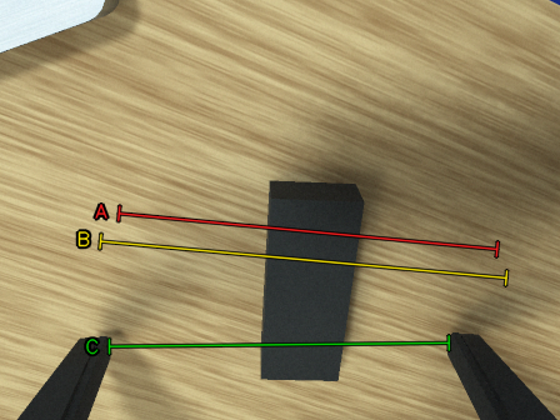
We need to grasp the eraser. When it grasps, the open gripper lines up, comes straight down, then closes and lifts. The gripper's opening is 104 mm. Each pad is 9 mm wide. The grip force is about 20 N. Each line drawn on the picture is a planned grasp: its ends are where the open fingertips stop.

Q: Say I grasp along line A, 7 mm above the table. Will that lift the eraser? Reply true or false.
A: true
